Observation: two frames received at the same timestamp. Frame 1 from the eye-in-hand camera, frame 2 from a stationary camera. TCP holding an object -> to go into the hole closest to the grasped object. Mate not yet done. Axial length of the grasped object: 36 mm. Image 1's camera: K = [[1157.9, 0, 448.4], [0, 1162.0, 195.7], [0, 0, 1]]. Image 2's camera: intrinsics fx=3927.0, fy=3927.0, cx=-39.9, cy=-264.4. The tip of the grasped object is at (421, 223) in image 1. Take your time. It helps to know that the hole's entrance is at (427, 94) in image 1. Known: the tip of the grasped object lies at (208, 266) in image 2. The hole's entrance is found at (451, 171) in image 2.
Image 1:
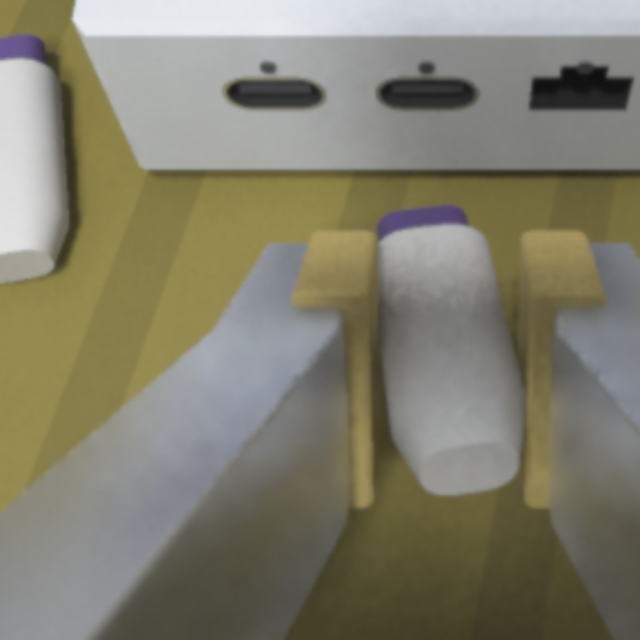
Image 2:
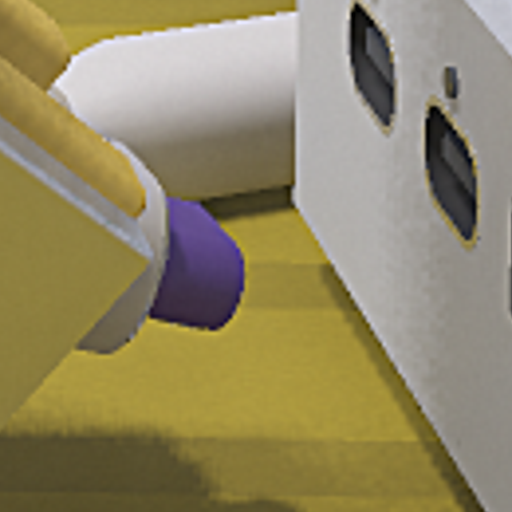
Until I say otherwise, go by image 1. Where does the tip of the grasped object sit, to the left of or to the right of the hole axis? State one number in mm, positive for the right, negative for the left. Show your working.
Tip at (421, 223), hole at (427, 94)
Gap along the axis ≈ 15.2 mm
Pushed straight in, it lands at (423, 118)
Its miss has a component of 4.0 px to the left
Scale that way ≈ 7.94 px/mm
Offset = 4.0 / 7.94 = 0.5 mm
Answer: -0.5
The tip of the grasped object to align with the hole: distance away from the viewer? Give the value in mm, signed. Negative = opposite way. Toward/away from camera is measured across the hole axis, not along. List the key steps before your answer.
Image 1: tip at (421, 223), hole at (427, 94)
Image 2: tip at (208, 266), hole at (451, 171)
Let g be the gap along the axis, d the offset away from image 1's camera, and s the offset to the right in image 1
s ≈ -0.5 mm
In image 1 it looks 15.7 mm out along the axis: 0.83 g + 0.56 d = 15.7
In image 2 it looks 4.8 mm across the axis (down is positive): 0.91 d + 0.42 s = 4.8
Solving: g = 15.2 mm, d = 5.5 mm
Answer: -5.5
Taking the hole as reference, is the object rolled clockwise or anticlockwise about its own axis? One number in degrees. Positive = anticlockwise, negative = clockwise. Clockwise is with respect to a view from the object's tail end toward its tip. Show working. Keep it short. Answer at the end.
Across its tip, its midline runs from (376, 228) to (466, 218)
Matched to the hole, that would run from (376, 228) to (466, 218)
So it's rolled about 0°
Answer: 0
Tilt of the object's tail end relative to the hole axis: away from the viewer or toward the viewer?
Toward
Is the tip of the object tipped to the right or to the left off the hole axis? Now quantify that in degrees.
Left, 8°
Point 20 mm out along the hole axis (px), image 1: (425, 238)
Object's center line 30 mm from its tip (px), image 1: (460, 420)
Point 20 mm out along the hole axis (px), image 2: (134, 193)
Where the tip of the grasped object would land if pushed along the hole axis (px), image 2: (445, 249)
